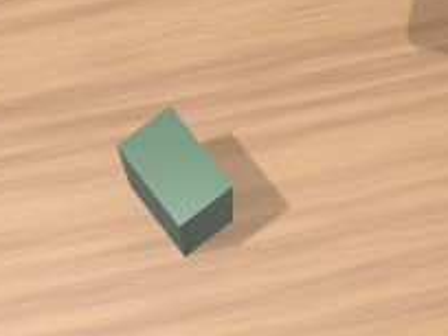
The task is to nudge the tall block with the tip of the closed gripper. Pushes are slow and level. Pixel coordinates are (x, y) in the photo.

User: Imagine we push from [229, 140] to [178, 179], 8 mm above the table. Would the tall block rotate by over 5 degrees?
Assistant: Yes.
